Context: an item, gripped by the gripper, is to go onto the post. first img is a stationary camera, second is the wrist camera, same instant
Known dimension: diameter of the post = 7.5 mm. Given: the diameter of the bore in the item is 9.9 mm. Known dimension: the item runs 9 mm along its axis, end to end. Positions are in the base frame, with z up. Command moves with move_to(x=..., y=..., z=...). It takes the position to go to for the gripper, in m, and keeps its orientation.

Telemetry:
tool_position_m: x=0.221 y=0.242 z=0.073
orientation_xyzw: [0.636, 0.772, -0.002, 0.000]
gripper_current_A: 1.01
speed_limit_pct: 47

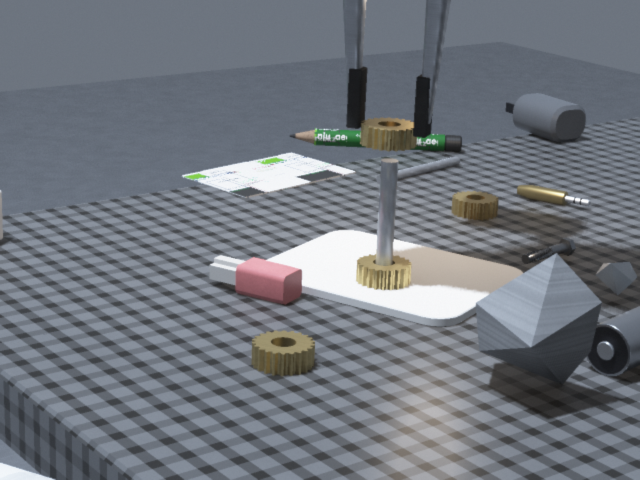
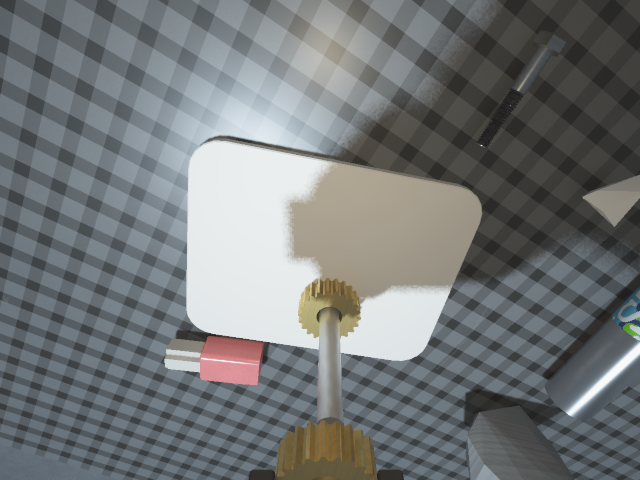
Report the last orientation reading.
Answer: [0.636, 0.772, -0.002, 0.000]
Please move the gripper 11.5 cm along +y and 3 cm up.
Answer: move_to(x=0.221, y=0.357, z=0.103)
